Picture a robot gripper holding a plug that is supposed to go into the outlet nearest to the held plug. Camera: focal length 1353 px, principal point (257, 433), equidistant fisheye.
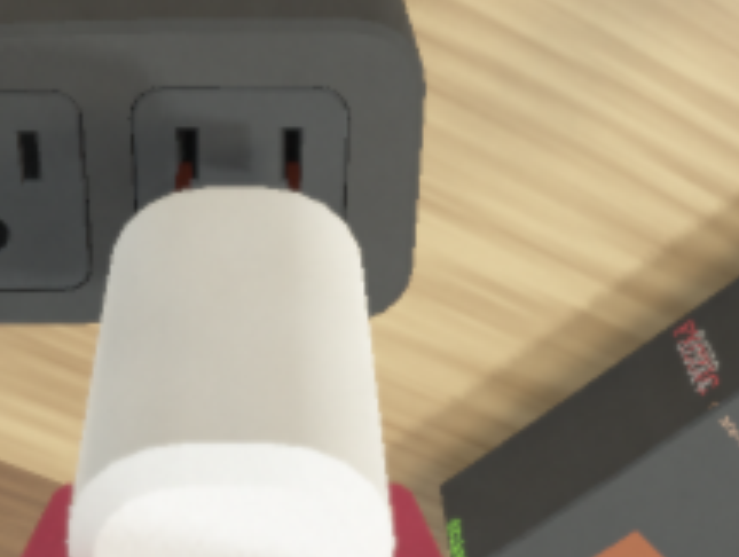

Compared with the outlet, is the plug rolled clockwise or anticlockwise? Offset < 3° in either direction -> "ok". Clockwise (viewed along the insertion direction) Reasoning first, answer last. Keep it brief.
Across its tip, its midline runs from (179, 222) to (298, 222)
Matched to the outlet, that would run from (179, 222) to (298, 222)
So it's rolled about 0°
Answer: ok
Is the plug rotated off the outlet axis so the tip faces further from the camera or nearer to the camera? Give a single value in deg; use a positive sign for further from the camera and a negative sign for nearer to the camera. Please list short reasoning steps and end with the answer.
If it were straight, the plug would be seen about 29° from end-on
It's seen about 30° from end-on
Its rear end leans 30 - 29 = 1° further from the camera, so its tip points nearer to the camera
Answer: -1
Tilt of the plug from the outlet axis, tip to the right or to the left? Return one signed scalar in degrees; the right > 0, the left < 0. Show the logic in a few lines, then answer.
Tip at (239, 222)
50 mm back along its center line: (232, 500)
If it were straight, that would be at (234, 497)
The difference has a component of 1.4 px to the left
At about 11.15 px/mm, that's 1.4 / 11.15 = 0.1 mm
Its rear end leans asin(0.1 / 50) = 0° that way
Answer: 0
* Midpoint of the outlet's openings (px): (240, 192)
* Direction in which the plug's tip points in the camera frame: [0.00, -0.62, 0.78]
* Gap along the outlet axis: 7.6 mm
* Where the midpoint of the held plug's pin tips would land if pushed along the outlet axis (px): (239, 192)
